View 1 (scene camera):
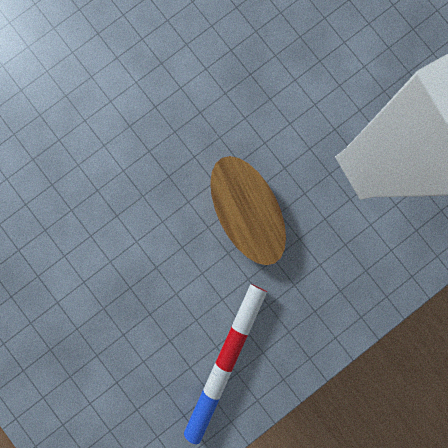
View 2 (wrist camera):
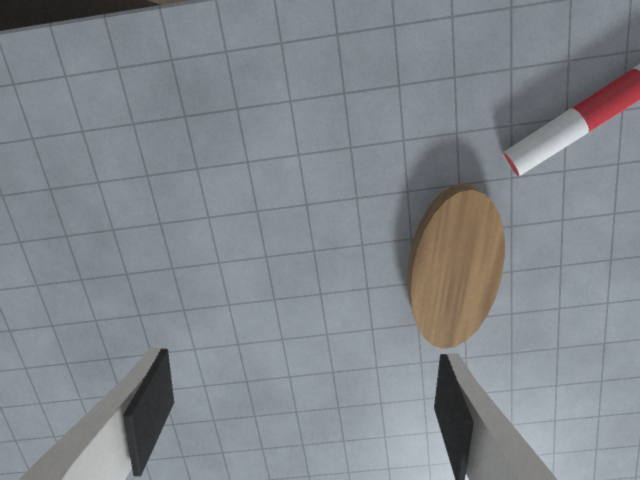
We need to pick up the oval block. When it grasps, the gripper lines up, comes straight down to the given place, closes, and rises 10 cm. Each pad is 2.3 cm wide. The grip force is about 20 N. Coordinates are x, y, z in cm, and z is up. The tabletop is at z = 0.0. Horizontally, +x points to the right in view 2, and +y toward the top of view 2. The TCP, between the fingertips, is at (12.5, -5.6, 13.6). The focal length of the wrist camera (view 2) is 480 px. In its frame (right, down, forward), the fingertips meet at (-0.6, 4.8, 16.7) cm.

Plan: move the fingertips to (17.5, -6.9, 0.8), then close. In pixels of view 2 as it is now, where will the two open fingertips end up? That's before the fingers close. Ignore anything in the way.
(321, 265) and (473, 267)

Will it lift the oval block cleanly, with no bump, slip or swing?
No.

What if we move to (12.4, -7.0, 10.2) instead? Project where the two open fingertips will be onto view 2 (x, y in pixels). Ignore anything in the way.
(196, 354) and (412, 359)

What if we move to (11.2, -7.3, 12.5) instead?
(151, 395) and (392, 401)
